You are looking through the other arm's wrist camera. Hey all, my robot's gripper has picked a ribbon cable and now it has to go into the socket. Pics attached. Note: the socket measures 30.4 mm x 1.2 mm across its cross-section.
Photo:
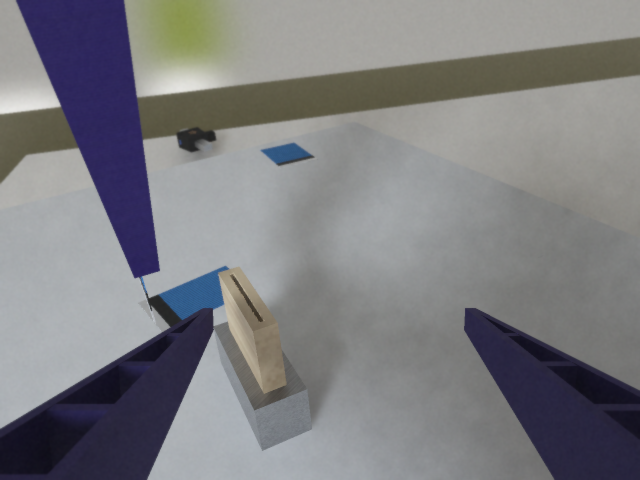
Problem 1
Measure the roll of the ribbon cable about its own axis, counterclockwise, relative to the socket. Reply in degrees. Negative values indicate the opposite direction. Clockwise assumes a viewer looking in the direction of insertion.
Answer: 1
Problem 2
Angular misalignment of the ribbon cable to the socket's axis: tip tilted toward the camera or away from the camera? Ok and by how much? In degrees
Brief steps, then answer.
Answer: Tip at [145, 296]
10 mm back along its center line: [137, 267]
If it were straight, that would be at [137, 267]
The difference has a component of 0.0 px away from the camera
At about 1.68 px/mm, that's 0.0 / 1.68 = 0.0 mm
Its tail end leans asin(0.0 / 10) = 0° that way
=> 0 degrees
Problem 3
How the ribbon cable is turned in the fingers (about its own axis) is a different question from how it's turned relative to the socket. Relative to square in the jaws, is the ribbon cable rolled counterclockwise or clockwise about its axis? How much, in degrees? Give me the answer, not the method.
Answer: 0 degrees
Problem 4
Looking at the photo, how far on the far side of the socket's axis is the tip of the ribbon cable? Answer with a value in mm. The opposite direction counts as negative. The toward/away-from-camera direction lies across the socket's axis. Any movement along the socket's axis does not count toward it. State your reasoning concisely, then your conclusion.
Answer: Tip at [145, 296], socket at [245, 295]
Gap along the axis ≈ 9.0 mm
Pushed straight in, it lands at [152, 320]
Its miss has a component of 1.0 px toward the camera
Scale that way ≈ 1.8 px/mm
Offset = 1.0 / 1.8 = 0.6 mm
=> -0.6
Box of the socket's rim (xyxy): [229, 273, 263, 321]
